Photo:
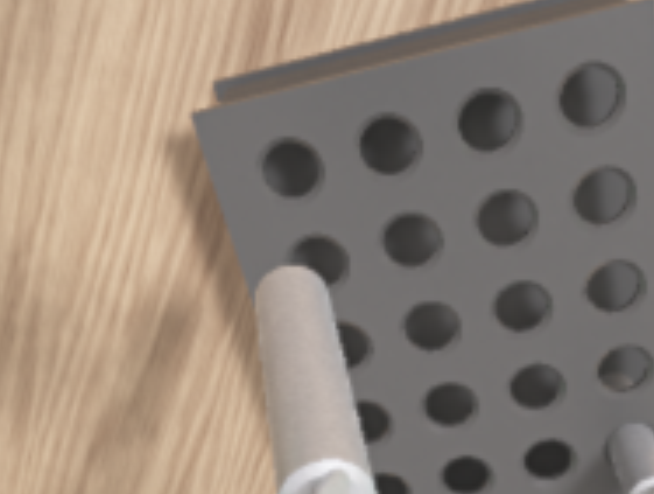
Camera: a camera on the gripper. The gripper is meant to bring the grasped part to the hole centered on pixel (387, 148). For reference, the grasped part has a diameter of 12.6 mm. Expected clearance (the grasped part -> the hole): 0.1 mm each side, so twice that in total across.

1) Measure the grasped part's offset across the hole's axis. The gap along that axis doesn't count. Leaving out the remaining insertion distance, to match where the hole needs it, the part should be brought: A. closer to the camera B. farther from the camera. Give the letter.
A
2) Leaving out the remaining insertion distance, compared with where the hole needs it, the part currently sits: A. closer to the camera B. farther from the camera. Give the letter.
B
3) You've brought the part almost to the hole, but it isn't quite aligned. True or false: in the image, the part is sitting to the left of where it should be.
True
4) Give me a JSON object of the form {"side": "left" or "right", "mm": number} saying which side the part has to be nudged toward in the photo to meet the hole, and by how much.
{"side": "right", "mm": 15.2}
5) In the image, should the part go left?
No
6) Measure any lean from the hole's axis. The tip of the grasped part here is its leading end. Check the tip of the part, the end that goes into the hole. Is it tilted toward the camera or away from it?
Toward the camera
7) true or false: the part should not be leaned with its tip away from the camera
false
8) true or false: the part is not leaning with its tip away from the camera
true
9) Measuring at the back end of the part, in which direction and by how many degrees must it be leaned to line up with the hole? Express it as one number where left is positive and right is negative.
+9.6°
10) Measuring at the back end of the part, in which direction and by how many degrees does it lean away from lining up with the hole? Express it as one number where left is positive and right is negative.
-9.6°
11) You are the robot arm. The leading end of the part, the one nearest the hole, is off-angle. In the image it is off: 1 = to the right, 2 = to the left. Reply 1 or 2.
2
